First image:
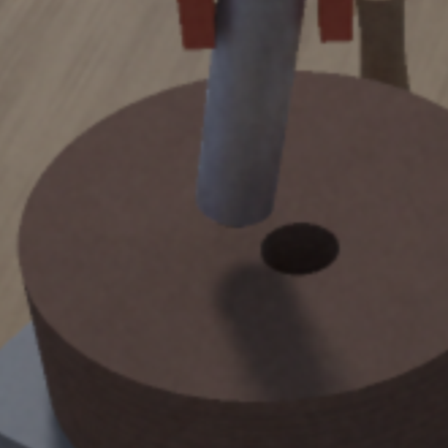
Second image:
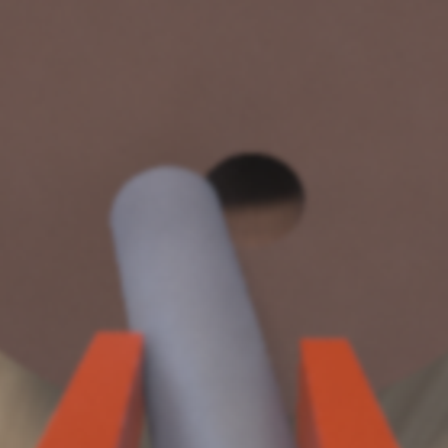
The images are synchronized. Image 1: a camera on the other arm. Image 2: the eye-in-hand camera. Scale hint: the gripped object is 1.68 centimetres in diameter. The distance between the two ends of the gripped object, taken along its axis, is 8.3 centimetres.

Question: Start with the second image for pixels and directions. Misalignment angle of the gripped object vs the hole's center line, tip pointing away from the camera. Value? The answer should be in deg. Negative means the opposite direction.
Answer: 1
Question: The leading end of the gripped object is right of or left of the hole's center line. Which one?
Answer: Left
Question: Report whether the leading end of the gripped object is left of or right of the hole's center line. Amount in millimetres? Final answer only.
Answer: 14 mm left
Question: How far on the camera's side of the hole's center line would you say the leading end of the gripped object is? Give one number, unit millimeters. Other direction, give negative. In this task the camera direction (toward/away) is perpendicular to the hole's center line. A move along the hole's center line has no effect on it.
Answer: 3
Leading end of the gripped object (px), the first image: (233, 208)
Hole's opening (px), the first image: (299, 248)
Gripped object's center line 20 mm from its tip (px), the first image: (243, 131)
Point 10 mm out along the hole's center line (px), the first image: (298, 212)
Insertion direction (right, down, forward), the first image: [0.04, 0.68, 0.73]
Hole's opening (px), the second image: (251, 200)
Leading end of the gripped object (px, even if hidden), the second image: (163, 209)
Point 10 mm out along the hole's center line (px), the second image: (251, 232)
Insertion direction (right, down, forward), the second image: [0.06, -0.52, 0.85]
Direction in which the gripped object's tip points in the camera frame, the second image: [-0.11, -0.51, 0.85]
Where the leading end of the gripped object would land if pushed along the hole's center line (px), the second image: (166, 180)
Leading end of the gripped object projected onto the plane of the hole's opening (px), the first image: (236, 242)
